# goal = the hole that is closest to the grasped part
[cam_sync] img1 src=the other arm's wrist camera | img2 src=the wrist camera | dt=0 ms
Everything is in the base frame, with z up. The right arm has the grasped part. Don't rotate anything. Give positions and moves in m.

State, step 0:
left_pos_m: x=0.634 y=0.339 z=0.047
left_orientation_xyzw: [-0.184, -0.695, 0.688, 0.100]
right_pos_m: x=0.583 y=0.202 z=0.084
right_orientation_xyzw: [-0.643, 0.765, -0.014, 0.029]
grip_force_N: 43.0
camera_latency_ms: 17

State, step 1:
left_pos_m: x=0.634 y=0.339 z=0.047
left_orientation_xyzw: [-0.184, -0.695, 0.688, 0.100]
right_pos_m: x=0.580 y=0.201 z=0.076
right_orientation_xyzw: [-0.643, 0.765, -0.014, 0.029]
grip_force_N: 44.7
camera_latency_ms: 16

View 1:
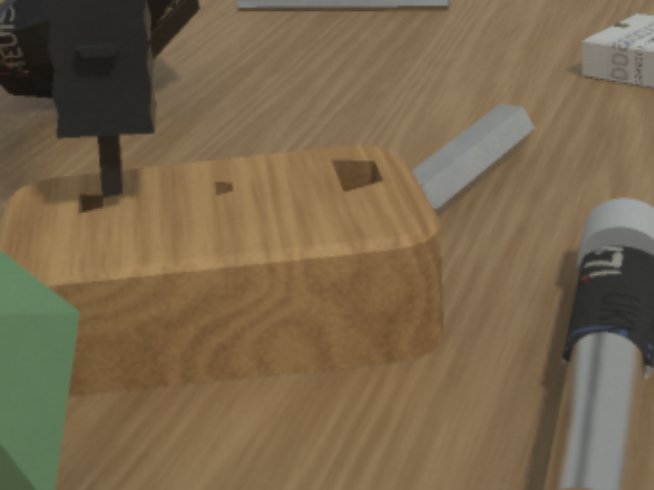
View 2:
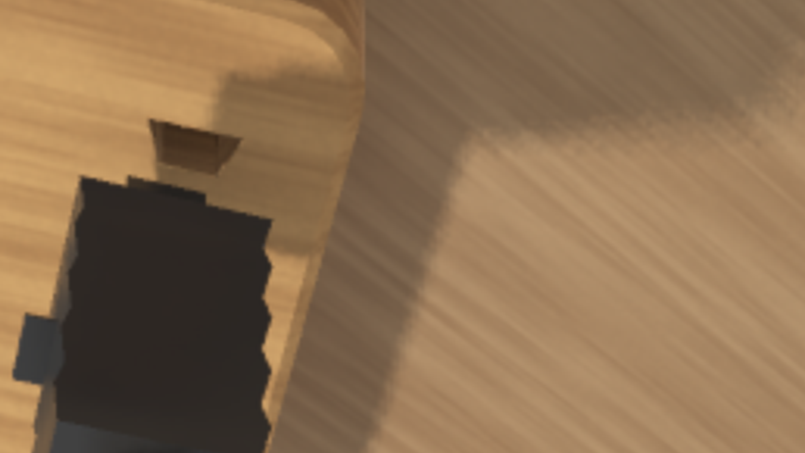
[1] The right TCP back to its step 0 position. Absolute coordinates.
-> x=0.583 y=0.202 z=0.084
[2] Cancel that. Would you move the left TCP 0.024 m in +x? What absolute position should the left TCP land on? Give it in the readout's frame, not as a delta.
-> x=0.658 y=0.339 z=0.047
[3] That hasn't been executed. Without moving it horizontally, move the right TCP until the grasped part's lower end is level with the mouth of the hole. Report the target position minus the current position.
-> x=0.000 y=0.000 z=-0.002
